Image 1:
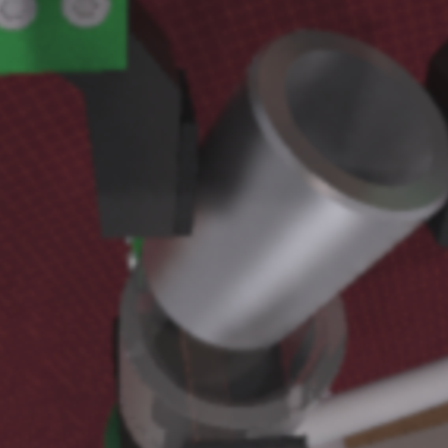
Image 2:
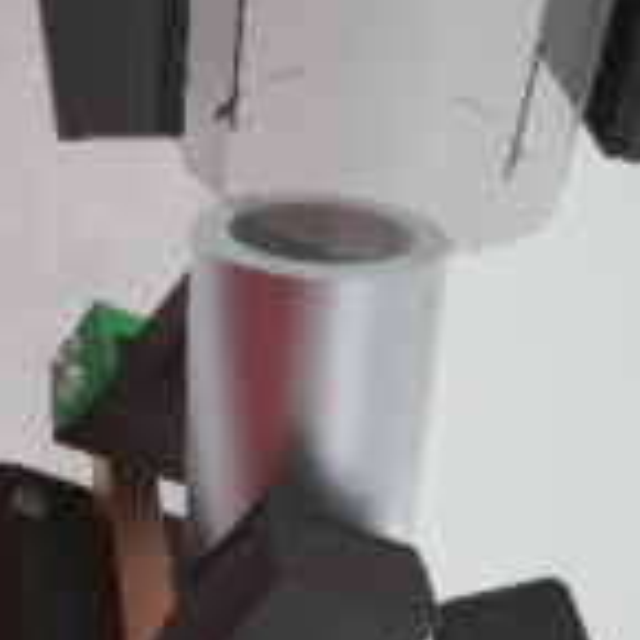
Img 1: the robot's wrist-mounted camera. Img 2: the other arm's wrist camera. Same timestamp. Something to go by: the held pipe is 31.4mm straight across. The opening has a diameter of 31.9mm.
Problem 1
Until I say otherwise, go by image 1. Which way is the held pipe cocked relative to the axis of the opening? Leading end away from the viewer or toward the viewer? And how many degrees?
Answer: Toward, 5 deg
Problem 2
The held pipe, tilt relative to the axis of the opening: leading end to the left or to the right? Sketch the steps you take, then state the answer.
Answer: Leading end at (228, 265)
30 mm back along its center line: (309, 174)
If it were straight, that would be at (254, 168)
The difference has a component of 54.2 px to the right
At about 7.06 px/mm, that's 54.2 / 7.06 = 7.7 mm
Its rear end leans asin(7.7 / 30) = 15° that way, so its leading end points to the left
Final answer: Left
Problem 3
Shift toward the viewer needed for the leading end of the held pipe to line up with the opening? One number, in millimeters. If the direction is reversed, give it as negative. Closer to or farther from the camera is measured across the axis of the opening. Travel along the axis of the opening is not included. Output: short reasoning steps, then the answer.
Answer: Image 1: leading end at (228, 265), opening at (235, 317)
Image 2: leading end at (321, 231), opening at (371, 145)
Let g be the gap along the axis, d the offset away from image 1's camera, and s the offset to the right in image 1
s ≈ -3.8 mm
In image 1 it looks 8.2 mm out along the axis: 0.43 g + 0.9 d + 0.03 s = 8.2
In image 2 it looks 11.2 mm out along the axis: 0.87 g + 0.29 d + 0.4 s = 11.2
Solving: g = 13.7 mm, d = 2.7 mm
Final answer: 2.7
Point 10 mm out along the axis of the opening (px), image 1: (242, 294)
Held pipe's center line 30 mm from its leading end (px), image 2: (305, 447)
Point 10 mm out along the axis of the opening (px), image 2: (360, 218)
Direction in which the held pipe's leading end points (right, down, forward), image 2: [0.01, -0.85, -0.53]
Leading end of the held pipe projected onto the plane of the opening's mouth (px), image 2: (334, 132)
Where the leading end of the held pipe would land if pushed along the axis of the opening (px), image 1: (219, 299)
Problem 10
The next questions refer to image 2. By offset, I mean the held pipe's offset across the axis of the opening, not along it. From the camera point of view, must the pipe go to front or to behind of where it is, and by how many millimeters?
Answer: To front, 1.5 mm
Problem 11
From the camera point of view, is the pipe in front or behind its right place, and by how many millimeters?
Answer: Behind, 1.5 mm
